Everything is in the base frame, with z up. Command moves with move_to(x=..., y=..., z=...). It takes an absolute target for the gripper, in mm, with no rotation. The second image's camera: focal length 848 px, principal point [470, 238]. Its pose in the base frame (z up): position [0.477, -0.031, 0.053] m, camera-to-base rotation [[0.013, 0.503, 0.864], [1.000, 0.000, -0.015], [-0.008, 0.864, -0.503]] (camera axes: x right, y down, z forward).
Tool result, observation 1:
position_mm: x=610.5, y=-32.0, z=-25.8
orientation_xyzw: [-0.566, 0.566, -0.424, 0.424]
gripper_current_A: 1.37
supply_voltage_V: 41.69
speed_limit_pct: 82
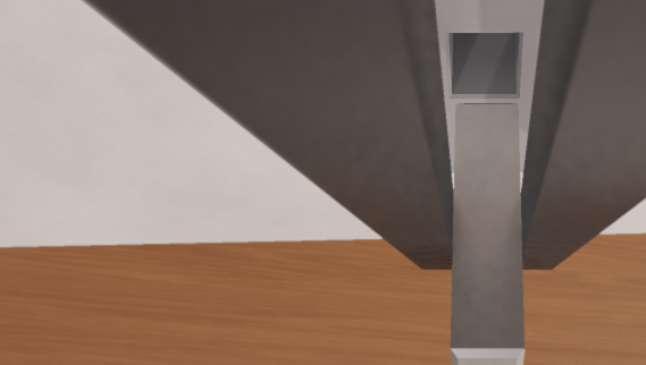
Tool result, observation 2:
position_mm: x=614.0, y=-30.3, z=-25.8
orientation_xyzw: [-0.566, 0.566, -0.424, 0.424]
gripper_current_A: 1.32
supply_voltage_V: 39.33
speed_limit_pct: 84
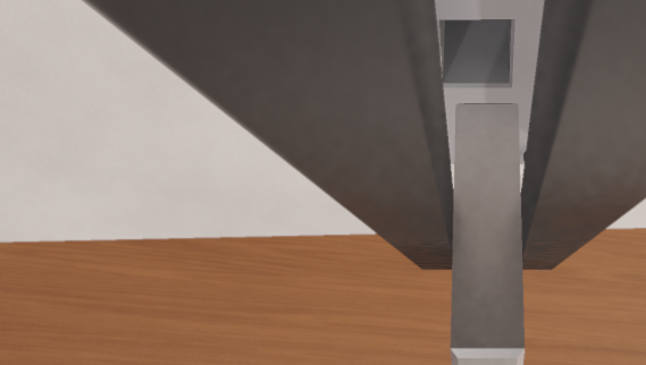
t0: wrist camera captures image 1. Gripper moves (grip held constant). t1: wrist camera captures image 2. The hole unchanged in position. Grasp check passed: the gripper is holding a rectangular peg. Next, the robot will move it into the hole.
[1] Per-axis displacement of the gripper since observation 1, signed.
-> x=3.5, y=1.7, z=0.0
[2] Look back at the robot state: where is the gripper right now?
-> x=614.0, y=-30.3, z=-25.8
